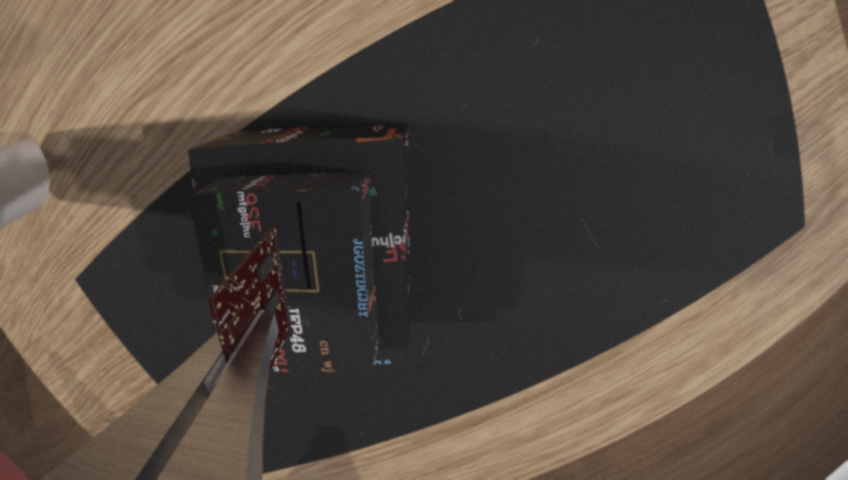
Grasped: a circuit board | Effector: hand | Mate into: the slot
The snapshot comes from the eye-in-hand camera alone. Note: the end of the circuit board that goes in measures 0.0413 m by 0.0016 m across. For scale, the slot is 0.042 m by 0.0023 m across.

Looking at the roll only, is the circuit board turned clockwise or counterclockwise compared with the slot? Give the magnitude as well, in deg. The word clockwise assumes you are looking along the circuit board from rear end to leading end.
0°
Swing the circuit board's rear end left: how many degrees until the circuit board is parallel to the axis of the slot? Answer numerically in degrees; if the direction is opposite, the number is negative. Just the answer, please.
0
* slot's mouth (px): [303, 247]
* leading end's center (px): [281, 278]
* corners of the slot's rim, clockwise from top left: [295, 201], [300, 201], [311, 288], [306, 288]
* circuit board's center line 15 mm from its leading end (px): [269, 299]
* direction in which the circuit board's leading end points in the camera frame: [0.00, -0.39, 0.92]
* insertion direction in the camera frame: [0.00, -0.38, 0.92]
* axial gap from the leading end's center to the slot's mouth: 29.7 mm
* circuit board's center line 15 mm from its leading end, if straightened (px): [268, 299]
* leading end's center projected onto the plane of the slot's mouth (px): [302, 247]
